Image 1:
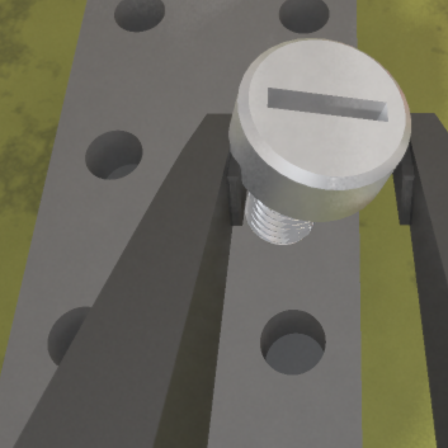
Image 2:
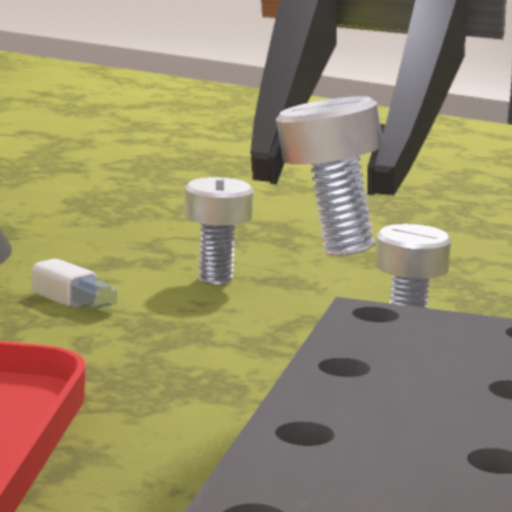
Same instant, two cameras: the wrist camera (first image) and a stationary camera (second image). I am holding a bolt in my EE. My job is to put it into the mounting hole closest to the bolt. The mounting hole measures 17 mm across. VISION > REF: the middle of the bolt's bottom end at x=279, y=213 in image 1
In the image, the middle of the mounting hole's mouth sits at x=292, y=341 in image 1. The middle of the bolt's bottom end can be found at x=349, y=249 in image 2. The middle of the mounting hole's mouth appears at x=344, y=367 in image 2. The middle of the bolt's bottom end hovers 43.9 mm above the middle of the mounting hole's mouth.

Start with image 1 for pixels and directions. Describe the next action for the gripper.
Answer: Swing the bolt's upper end 13° to the left and 2° away from the viewer, pivoting on its lower end. Shift the bolt 16 mm toward the viewer. Then guide it straight in.
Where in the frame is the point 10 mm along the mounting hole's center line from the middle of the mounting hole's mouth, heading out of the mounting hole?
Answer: x=291, y=329
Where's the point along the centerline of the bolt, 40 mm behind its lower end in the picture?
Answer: x=322, y=118
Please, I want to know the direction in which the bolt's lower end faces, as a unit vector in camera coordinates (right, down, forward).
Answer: [-0.23, 0.49, 0.84]
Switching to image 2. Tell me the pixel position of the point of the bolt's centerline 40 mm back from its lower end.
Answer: x=327, y=119
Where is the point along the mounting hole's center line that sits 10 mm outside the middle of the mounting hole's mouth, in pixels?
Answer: x=346, y=337
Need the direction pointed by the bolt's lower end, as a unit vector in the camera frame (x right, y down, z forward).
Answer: [0.16, 0.97, 0.19]
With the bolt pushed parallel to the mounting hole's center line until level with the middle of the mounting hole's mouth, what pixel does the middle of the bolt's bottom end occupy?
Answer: x=340, y=385
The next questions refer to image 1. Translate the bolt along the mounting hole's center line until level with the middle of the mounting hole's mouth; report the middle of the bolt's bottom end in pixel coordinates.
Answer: x=287, y=284
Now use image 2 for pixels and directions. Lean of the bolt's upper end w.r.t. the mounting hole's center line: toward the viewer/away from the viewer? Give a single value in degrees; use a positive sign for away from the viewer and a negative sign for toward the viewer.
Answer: 3
